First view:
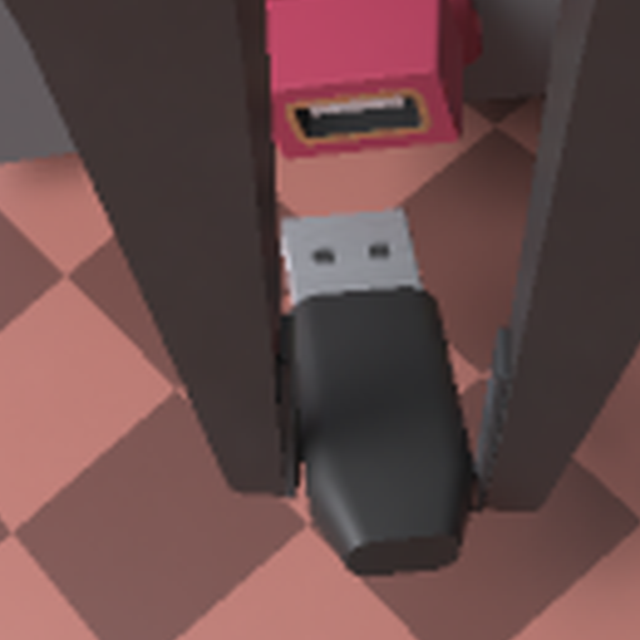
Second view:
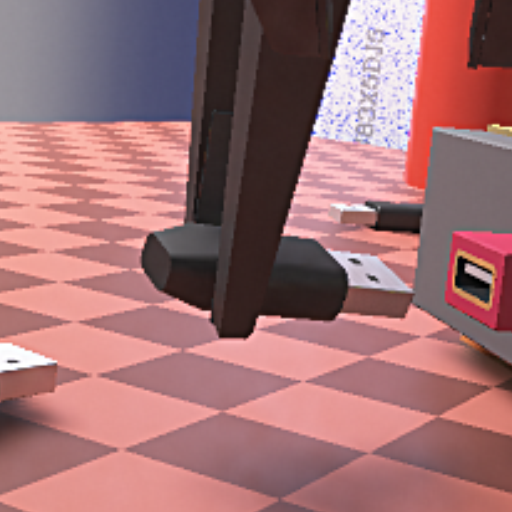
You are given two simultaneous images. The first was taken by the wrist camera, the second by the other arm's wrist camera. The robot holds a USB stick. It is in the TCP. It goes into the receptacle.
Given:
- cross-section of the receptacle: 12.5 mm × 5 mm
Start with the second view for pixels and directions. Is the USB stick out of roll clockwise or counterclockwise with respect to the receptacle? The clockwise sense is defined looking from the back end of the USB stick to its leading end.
Clockwise
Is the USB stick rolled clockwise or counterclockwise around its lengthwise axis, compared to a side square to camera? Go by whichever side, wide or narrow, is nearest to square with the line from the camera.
Clockwise
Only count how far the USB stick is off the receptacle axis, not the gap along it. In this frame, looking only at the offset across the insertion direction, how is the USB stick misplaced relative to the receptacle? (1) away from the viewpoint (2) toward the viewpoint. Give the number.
1
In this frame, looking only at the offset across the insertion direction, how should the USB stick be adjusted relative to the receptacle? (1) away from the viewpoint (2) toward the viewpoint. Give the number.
2
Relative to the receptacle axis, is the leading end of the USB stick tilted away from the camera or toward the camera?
Away
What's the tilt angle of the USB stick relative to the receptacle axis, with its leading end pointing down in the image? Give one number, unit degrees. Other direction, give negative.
3
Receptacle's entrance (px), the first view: (358, 117)
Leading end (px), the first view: (343, 228)
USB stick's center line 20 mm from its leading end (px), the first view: (372, 384)
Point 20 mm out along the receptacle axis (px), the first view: (346, 276)
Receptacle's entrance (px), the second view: (473, 279)
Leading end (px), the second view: (390, 287)
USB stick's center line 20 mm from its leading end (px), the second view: (275, 274)
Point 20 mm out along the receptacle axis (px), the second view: (348, 272)
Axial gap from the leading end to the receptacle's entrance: 13 mm
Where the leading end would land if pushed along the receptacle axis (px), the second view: (468, 290)
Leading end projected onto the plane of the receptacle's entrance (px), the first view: (351, 131)
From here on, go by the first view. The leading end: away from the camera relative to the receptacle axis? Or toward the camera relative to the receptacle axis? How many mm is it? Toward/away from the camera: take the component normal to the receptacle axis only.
Away, 2 mm
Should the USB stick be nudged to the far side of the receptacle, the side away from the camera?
No
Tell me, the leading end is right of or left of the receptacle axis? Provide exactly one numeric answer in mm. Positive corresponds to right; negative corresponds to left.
-1
